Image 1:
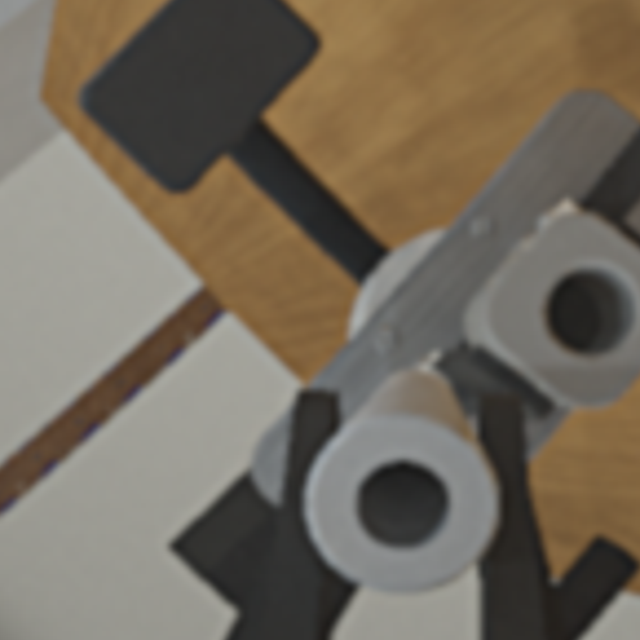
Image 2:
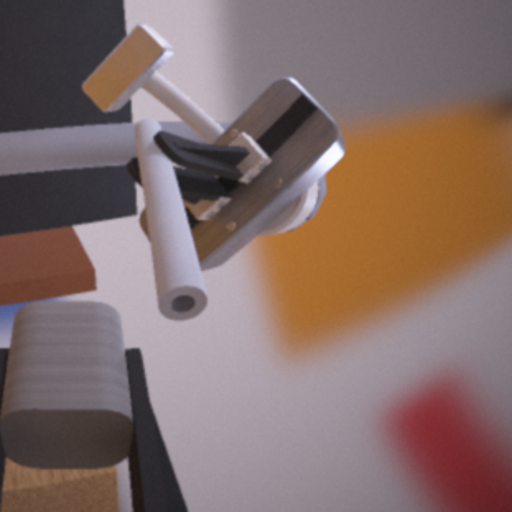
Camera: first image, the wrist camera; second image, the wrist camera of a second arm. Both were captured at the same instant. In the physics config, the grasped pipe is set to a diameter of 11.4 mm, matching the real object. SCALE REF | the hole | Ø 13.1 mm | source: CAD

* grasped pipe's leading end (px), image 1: (414, 409)
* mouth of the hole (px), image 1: (592, 310)
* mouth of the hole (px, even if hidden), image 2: (65, 339)
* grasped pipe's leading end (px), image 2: (183, 304)
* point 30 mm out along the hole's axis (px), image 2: (66, 263)
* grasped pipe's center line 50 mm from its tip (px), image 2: (161, 193)
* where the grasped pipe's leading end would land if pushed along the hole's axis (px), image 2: (183, 305)
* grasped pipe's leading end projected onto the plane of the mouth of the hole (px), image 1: (414, 409)
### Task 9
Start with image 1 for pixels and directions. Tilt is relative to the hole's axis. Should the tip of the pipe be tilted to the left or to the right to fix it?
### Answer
The tip should be tilted to the left.
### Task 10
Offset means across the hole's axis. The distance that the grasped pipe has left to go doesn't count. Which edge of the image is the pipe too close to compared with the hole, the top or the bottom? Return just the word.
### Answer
bottom
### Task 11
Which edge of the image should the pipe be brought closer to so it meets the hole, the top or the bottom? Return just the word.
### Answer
top
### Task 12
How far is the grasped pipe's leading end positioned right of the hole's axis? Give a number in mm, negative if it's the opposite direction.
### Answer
-25
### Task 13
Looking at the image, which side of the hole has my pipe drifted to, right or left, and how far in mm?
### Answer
Left, 25 mm
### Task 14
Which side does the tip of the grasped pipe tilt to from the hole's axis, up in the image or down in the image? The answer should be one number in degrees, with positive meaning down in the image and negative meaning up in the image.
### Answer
-1.9
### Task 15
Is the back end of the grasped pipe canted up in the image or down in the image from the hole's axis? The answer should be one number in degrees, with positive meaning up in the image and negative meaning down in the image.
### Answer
-1.9
